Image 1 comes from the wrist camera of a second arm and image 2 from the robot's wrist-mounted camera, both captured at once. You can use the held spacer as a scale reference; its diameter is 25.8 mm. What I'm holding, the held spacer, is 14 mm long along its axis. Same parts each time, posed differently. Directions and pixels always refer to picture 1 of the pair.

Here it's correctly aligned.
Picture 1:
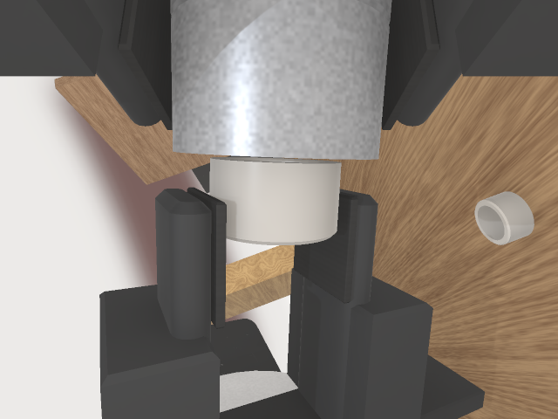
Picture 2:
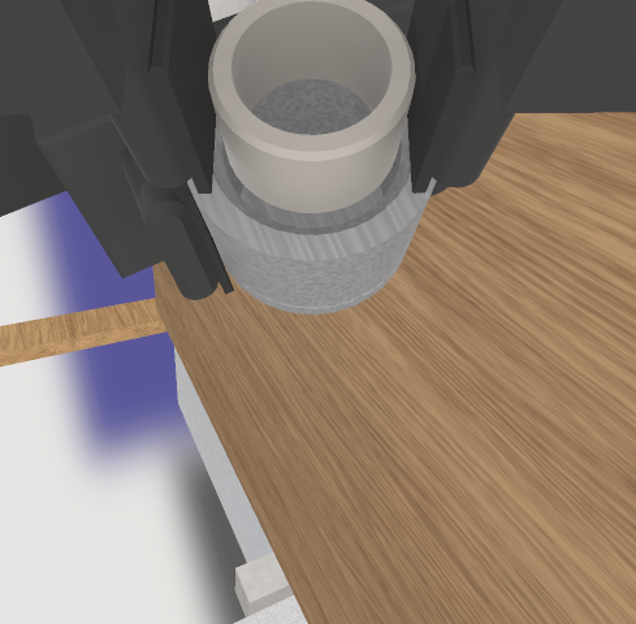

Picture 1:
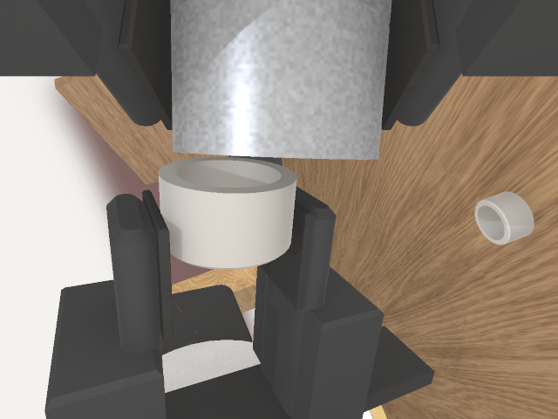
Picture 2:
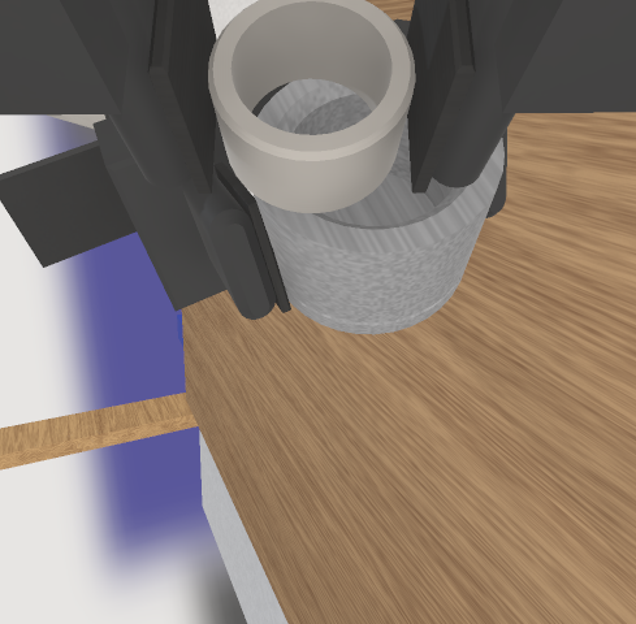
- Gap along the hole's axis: 0.004 m

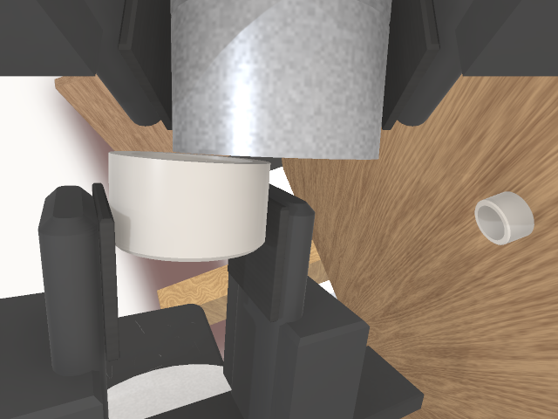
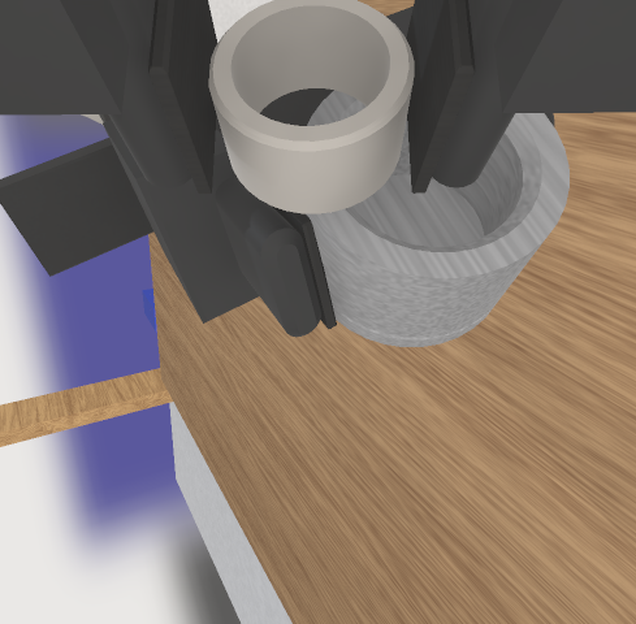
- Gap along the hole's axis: 0.001 m

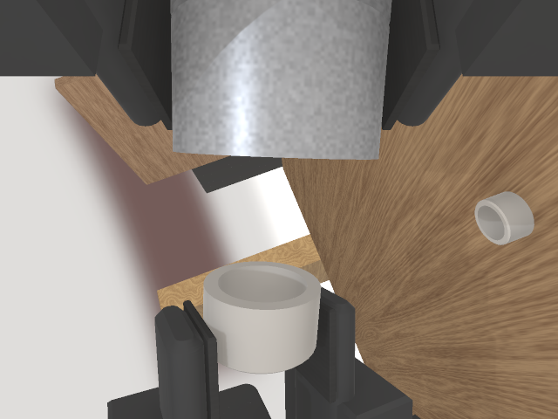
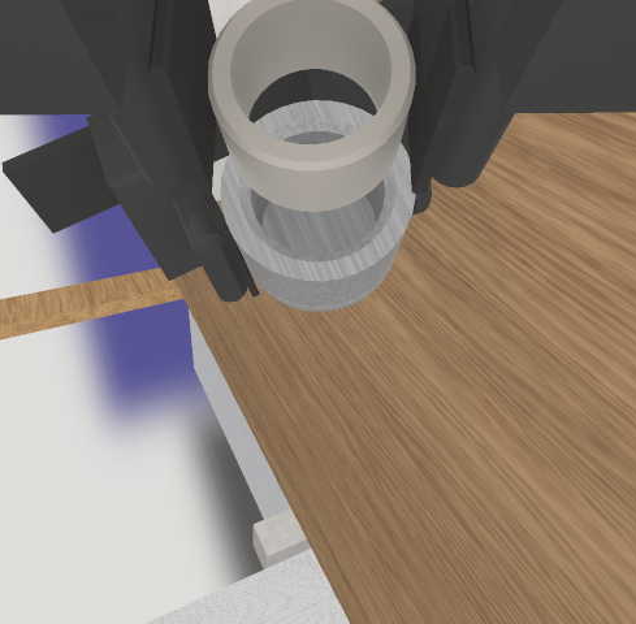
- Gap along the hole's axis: 0.028 m
